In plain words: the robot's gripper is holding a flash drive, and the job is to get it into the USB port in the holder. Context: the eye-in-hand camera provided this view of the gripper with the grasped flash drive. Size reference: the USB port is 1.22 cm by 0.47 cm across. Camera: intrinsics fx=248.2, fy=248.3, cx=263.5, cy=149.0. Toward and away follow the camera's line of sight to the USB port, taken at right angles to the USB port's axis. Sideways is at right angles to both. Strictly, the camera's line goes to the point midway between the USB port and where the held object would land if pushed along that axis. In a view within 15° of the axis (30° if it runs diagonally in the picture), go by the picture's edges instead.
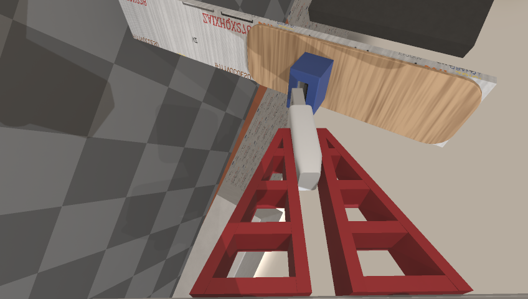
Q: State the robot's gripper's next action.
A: Swing the flash drive's rear end 28° left and 15° farther from the camera, pivoting on its tip. Shift the flash drive 0.6 mm right and 1.1 mm closer to the camera. Then push it straight in.

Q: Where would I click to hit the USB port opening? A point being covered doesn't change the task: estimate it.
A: [301, 94]

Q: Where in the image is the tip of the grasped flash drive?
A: [295, 99]

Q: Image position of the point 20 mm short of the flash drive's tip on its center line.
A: [300, 132]

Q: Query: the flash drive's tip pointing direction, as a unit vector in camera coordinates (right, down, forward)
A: [-0.01, -0.76, 0.65]

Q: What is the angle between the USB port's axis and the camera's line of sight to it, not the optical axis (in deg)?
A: 41

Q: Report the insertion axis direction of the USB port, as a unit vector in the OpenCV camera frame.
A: [0.51, -0.66, 0.56]

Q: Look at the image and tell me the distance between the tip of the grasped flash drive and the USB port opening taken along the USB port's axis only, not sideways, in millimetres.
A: 3.6

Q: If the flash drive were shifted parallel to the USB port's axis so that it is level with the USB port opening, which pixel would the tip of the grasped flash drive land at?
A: [299, 94]

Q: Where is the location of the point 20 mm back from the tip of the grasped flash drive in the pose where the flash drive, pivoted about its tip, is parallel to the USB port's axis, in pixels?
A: [273, 127]
